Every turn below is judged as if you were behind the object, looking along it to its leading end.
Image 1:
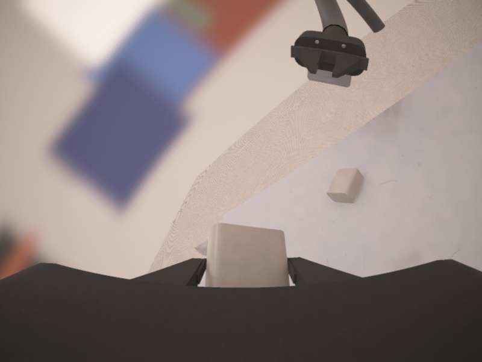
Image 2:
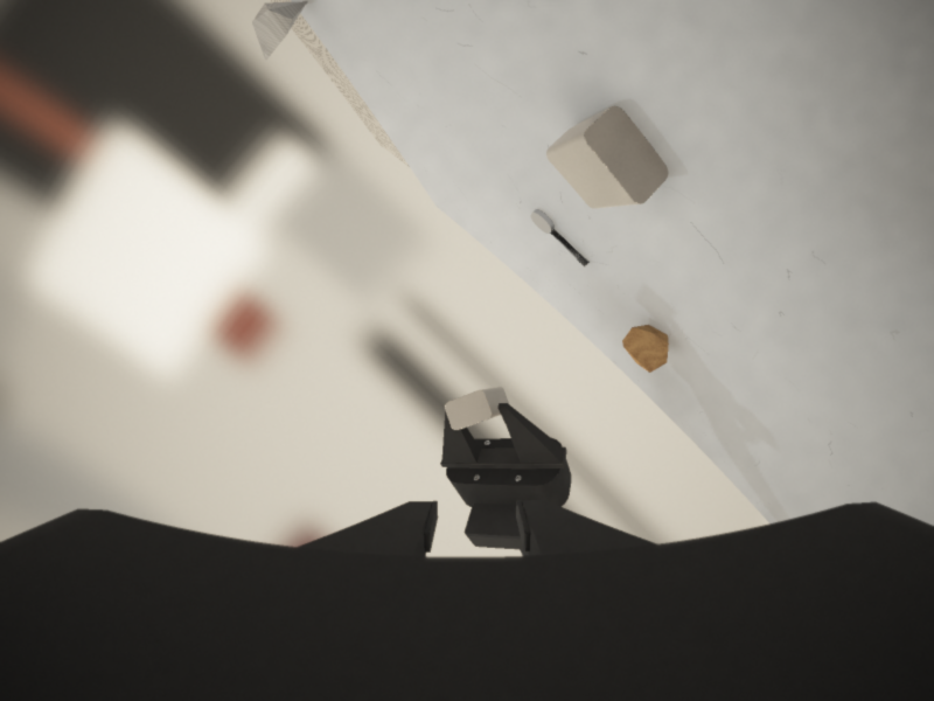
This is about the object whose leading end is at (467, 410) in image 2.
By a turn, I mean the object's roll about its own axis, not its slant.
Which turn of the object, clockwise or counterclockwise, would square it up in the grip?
counterclockwise

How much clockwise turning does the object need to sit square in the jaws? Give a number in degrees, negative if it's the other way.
-16
